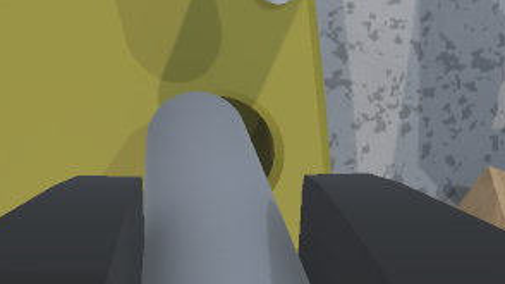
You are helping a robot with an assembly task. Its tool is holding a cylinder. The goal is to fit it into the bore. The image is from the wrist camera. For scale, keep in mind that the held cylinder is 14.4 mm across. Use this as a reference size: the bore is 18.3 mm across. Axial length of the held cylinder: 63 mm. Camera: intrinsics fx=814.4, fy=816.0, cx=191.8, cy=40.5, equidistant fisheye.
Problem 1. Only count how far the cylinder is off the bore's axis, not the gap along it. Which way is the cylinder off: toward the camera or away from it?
Toward the camera, 5.0 mm.

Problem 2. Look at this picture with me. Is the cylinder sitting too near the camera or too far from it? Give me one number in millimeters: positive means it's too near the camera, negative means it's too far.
+5.0 mm

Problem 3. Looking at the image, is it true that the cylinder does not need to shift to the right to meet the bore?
No

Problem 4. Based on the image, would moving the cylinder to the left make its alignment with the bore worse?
Yes

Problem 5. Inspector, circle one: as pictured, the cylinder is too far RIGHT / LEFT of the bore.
Left

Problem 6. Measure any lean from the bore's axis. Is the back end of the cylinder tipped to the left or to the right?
right

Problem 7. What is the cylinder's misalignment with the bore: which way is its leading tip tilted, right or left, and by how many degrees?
Left, 2.4 degrees

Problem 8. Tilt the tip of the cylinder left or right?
Right
